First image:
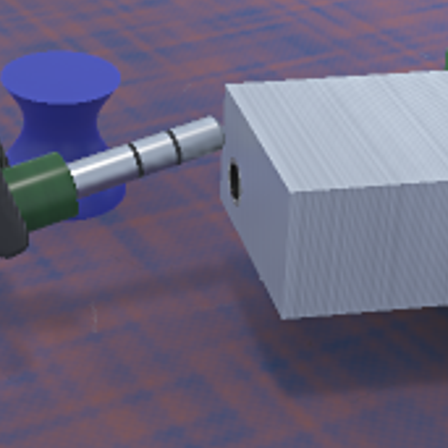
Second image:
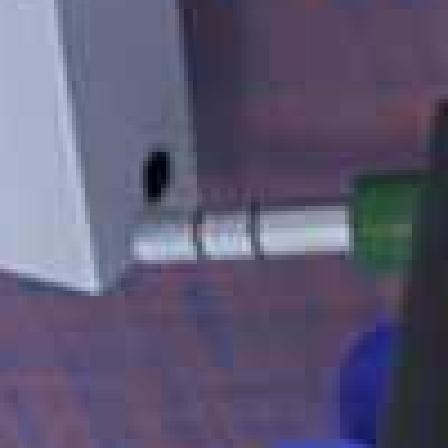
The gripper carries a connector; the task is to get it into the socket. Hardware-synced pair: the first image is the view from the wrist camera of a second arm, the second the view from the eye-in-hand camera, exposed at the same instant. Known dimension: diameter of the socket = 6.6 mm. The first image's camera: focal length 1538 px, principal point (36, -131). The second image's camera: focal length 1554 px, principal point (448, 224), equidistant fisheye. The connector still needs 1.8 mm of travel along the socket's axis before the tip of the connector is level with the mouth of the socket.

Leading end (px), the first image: (219, 131)
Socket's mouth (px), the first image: (234, 181)
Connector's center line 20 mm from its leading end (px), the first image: (118, 166)
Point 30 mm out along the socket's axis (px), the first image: (69, 193)
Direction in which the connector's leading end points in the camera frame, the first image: [0.93, -0.26, 0.27]
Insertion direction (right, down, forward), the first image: [0.99, -0.04, 0.14]
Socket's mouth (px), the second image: (157, 175)
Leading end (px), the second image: (140, 239)
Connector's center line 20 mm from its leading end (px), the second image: (287, 229)
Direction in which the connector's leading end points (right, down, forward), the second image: [-0.95, 0.06, 0.32]
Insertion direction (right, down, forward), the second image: [-0.91, -0.19, 0.37]
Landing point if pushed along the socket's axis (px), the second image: (128, 236)
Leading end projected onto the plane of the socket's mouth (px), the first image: (229, 131)
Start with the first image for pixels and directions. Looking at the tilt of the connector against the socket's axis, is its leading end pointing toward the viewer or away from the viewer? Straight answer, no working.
Away
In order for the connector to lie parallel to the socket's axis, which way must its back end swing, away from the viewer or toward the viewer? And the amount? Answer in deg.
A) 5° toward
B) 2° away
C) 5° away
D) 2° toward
C
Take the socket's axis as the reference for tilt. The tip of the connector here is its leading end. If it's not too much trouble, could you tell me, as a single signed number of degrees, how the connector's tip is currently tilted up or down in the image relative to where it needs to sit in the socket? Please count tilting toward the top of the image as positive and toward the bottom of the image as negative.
+14°
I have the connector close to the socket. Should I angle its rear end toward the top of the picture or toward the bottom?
Top
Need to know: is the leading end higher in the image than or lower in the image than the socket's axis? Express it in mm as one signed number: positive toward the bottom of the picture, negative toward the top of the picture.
-9
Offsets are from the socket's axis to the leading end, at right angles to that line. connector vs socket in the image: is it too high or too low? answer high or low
high
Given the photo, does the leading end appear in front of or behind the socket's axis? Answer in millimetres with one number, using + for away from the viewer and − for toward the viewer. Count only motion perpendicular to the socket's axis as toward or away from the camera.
1
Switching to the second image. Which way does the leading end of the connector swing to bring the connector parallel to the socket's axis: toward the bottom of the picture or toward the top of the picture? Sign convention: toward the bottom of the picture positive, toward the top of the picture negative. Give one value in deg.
-15
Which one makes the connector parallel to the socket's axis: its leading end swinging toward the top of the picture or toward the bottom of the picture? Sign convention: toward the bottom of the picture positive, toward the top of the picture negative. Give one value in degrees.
-15
